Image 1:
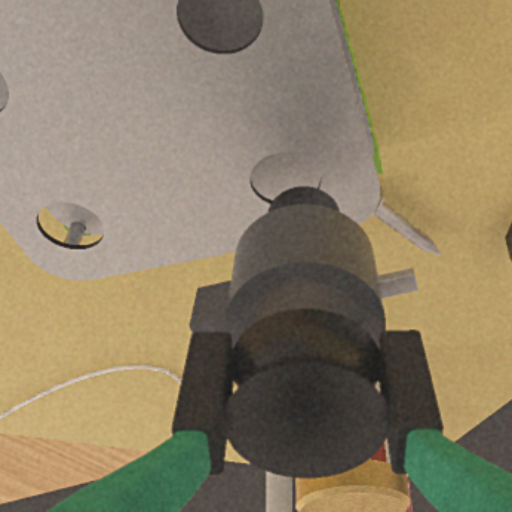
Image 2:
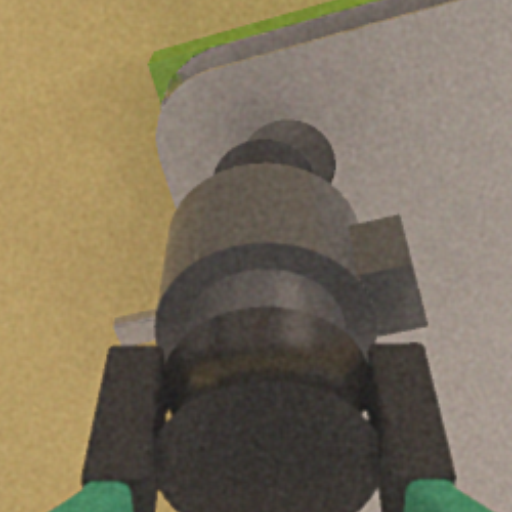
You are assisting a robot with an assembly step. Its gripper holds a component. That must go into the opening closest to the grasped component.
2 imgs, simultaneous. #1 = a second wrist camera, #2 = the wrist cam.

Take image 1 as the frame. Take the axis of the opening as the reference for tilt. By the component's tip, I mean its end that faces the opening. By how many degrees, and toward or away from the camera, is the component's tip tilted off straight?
11 degrees, away from the camera.

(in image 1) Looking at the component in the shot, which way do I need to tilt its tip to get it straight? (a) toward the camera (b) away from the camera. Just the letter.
a

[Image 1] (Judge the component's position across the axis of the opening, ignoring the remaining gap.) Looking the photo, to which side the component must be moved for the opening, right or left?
Left

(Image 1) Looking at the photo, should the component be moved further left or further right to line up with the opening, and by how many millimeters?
Further left, 4.8 mm

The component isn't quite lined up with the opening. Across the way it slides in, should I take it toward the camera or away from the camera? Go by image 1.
toward

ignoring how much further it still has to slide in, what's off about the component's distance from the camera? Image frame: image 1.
it's too far
